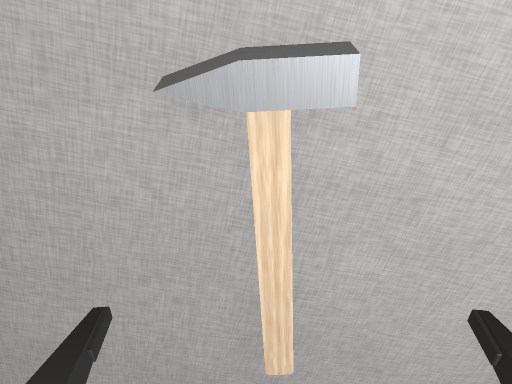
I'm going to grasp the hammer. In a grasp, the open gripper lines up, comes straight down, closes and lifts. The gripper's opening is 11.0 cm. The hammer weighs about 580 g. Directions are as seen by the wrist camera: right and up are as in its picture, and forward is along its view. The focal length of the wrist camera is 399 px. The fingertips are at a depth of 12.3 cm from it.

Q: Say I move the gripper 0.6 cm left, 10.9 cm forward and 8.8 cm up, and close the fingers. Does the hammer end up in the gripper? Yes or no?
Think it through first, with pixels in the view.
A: Open fingertips: (168, 104) and (358, 105)
Their height above the table: 1.0 cm
Way in: clear.
The fingers overlap it by 1.7 cm from their tips.
Width at the pads: 3.0 cm
Once gripped, the pads press on it head-on.
Weight: about 580 g
Center of mass: (273, 109), 0.7 cm horizontally from the middle of where it's gripped
The pads can hold that.
Answer: Yes
